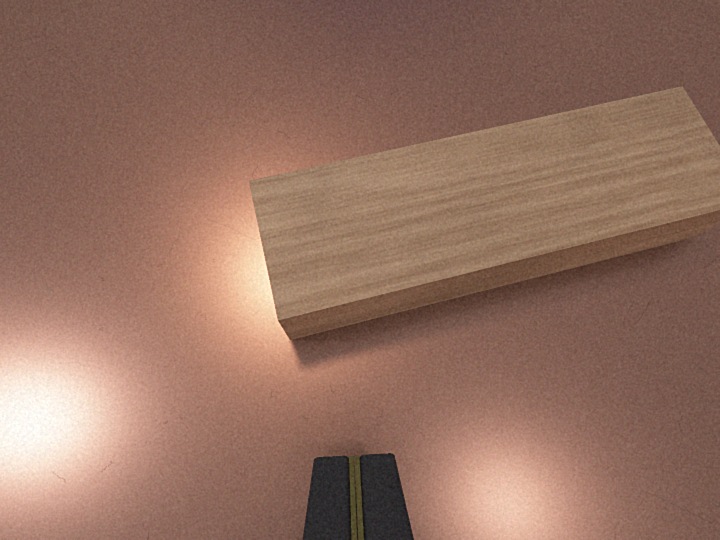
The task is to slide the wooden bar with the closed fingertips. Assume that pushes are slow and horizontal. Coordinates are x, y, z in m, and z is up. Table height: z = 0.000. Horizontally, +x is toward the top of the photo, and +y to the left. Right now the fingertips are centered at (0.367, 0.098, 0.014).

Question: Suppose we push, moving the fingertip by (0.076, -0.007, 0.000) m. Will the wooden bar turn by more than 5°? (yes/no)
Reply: yes

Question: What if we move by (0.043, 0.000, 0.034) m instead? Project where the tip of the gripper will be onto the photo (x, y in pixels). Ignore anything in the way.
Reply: (356, 287)

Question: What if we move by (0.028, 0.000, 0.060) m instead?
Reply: (357, 329)

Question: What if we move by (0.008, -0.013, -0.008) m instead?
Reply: (401, 453)

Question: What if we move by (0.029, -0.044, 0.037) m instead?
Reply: (563, 349)
